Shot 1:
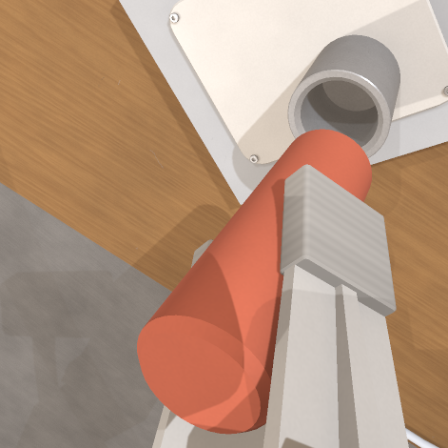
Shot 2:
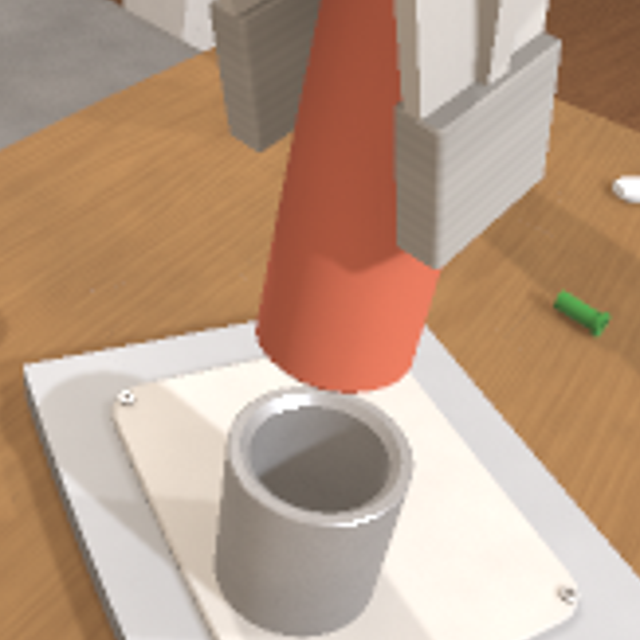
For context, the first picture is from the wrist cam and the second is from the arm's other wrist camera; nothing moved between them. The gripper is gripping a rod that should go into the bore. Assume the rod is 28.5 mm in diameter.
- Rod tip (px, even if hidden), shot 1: (329, 167)
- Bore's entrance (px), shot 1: (337, 119)
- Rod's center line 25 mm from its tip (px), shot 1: (304, 208)
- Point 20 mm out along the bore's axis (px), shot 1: (326, 144)
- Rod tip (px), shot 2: (333, 348)
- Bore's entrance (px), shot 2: (321, 450)
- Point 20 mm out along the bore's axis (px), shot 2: (336, 381)
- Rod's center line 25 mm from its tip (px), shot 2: (362, 230)
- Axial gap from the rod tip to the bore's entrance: 31.0 mm
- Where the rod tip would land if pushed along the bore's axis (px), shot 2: (309, 460)
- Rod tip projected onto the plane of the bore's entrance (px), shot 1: (345, 126)

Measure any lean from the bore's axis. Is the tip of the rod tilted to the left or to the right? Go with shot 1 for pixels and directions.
The tip is tilted to the right.

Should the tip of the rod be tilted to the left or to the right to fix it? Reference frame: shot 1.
The tip should be tilted to the left.

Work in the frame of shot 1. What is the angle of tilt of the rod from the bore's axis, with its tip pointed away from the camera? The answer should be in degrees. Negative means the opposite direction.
0.5

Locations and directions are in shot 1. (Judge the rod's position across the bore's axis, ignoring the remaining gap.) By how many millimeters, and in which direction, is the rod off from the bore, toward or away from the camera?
1.3 mm away from the camera

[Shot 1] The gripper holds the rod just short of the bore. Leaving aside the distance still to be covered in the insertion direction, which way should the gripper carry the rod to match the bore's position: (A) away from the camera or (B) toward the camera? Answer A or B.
B

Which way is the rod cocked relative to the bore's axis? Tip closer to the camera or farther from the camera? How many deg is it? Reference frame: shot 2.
4.8 degrees closer

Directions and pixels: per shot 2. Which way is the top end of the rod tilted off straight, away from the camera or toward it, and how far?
Away from the camera, 4.8 degrees
